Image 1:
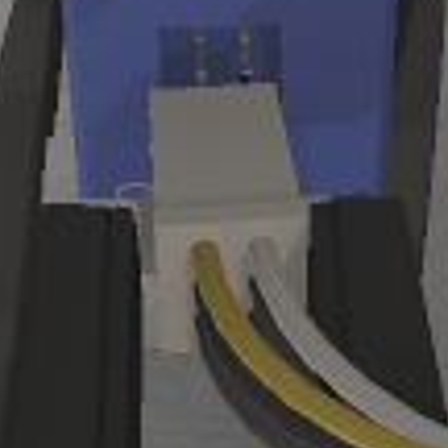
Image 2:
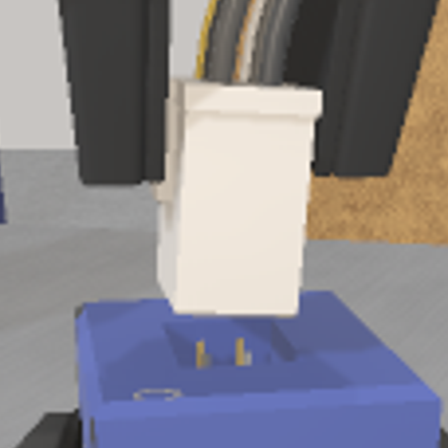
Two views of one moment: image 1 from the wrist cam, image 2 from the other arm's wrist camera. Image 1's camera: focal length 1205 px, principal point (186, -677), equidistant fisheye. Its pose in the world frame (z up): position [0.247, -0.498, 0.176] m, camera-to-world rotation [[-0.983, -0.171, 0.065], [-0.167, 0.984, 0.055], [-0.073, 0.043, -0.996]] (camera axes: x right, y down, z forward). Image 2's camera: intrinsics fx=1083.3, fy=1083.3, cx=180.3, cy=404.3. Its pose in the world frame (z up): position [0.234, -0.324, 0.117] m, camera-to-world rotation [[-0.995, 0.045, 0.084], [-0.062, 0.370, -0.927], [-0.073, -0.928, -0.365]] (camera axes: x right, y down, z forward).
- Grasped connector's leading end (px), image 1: (212, 143)
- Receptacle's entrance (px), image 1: (223, 88)
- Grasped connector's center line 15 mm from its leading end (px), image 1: (228, 252)
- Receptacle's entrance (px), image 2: (228, 341)
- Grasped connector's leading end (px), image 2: (222, 298)
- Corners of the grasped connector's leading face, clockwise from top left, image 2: (156, 280), (264, 283), (296, 318), (174, 315)
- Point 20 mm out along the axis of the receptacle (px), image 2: (229, 131)
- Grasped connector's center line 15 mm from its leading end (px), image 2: (234, 134)
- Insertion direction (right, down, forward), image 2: [0.01, 0.94, 0.35]
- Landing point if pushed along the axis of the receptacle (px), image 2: (222, 350)
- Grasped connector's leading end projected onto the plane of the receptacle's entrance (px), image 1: (212, 110)
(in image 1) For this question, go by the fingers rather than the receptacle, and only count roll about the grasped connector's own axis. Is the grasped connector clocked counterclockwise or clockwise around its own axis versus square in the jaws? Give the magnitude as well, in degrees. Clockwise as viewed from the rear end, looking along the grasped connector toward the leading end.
0°
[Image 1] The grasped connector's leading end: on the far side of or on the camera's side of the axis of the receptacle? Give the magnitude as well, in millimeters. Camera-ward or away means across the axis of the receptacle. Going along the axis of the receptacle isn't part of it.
Far side, 3 mm
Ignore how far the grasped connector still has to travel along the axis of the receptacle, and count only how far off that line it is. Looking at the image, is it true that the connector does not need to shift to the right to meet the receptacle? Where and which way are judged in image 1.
No
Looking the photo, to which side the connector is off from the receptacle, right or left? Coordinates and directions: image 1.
Left
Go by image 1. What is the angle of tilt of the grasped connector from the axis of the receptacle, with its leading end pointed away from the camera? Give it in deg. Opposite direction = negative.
1
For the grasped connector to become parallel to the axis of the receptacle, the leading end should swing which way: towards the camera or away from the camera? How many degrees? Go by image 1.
Towards, 1°
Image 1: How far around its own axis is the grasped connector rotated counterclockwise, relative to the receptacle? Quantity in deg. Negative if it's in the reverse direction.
0
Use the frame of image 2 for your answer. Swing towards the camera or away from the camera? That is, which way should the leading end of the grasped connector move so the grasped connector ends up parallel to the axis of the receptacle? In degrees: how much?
Away, 2°
